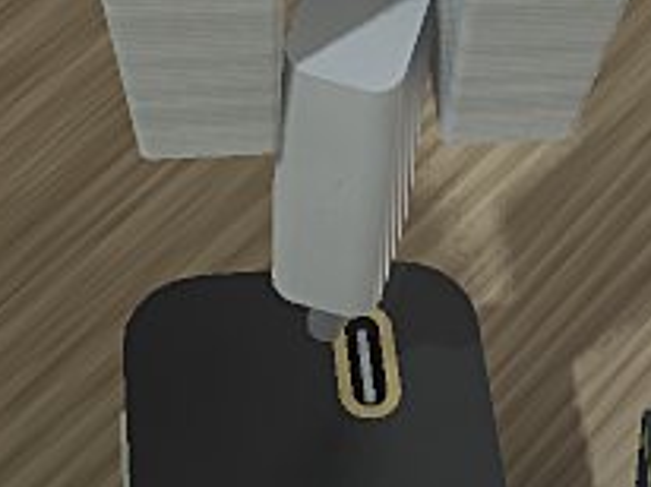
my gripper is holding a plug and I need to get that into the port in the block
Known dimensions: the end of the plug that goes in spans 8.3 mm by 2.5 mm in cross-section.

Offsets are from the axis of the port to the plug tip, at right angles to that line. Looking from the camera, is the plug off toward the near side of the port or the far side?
Near side
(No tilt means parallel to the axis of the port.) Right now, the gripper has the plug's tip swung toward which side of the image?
Left
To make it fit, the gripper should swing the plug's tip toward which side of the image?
Right
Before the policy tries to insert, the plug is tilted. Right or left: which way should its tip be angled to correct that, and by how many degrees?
Right, 2 degrees
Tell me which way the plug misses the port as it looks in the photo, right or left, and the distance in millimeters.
Left, 2.3 millimeters
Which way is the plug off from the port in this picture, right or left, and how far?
Left, 2.3 mm
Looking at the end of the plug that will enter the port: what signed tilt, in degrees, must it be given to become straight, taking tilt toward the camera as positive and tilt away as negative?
6°
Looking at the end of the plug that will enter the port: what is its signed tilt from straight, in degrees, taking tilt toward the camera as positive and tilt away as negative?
-6°
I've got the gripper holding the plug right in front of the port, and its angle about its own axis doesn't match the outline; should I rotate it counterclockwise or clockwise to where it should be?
Rotate it 22° counterclockwise.
